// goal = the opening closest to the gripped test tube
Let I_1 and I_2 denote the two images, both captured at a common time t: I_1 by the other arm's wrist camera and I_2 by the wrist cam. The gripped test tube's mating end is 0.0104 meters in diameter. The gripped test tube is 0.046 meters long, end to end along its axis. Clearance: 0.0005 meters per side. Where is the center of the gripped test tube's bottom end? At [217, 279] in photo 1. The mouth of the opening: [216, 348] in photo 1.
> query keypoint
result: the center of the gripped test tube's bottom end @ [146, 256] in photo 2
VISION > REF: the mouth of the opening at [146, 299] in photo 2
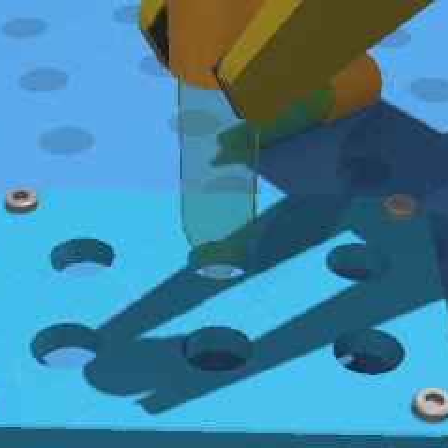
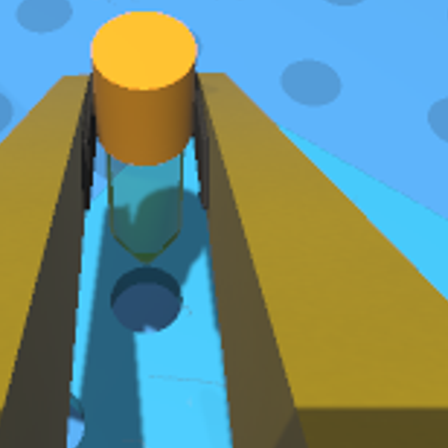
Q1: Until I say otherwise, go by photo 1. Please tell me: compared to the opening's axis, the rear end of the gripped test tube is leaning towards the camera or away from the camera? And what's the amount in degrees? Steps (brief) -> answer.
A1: If it were straight, the gripped test tube would be seen about 54° from end-on
It's seen about 55° from end-on
Its rear end leans 55 - 54 = 1° away from the camera, so its leading end points towards the camera
=> 1 degree away
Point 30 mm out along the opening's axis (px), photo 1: [218, 173]
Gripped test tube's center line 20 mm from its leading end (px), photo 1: [218, 152]
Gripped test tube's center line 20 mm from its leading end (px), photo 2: [145, 177]
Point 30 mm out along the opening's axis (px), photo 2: [144, 189]
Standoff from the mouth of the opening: 12.9 mm
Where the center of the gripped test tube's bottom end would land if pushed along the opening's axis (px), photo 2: [146, 299]
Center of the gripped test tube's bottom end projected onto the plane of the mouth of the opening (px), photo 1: [217, 347]
